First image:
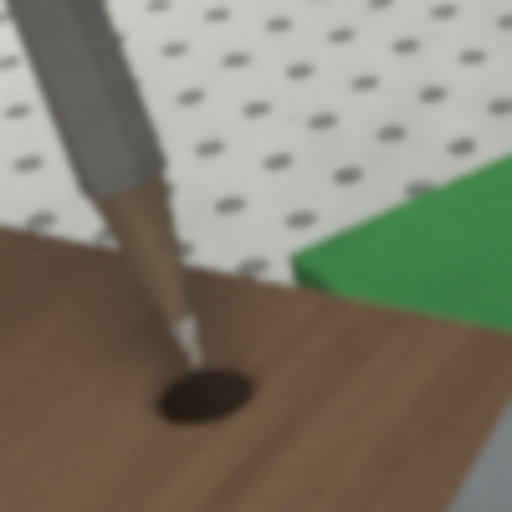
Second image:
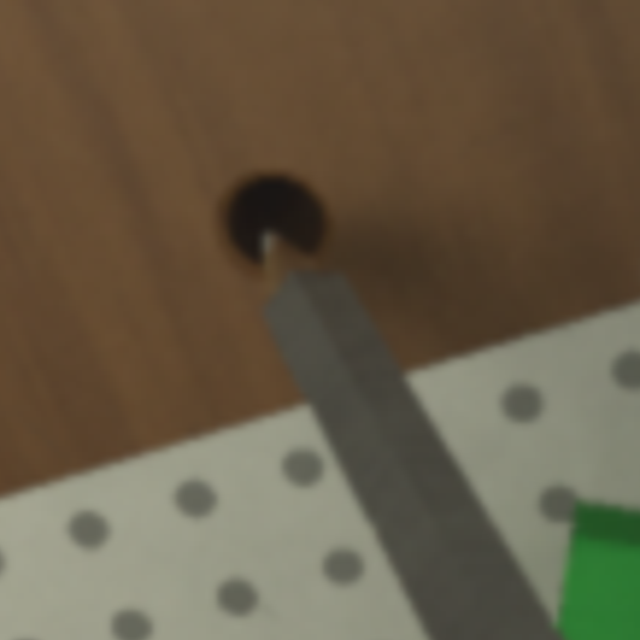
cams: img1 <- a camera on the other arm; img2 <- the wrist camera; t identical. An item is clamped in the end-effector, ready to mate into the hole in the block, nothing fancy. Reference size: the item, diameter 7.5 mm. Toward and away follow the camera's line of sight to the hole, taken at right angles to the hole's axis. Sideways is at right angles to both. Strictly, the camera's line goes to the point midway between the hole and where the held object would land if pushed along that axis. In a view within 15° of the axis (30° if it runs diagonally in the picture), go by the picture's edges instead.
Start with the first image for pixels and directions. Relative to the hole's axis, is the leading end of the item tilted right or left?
Right
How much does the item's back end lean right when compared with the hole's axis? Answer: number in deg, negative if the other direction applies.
-9
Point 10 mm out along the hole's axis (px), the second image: [253, 271]
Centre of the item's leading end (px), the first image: [198, 364]
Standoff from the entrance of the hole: 2.5 mm
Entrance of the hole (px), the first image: [203, 389]
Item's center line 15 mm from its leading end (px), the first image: [132, 197]
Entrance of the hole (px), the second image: [274, 226]
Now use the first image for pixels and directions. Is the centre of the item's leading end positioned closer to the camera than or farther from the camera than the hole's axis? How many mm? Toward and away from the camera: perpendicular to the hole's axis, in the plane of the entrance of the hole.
0.0 mm
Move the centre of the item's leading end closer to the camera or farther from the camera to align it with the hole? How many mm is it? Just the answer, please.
0.0 mm
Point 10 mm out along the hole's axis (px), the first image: [182, 288]
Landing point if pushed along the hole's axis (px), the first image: [203, 389]
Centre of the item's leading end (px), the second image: [269, 237]
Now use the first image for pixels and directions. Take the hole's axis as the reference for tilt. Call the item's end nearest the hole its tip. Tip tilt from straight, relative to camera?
18° toward the camera.
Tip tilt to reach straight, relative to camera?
18° away from the camera.
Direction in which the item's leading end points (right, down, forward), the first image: [0.31, 0.93, 0.19]
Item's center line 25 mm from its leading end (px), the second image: [336, 357]
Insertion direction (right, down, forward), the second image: [0.03, -0.33, 0.94]
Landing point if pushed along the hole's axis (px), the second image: [274, 226]
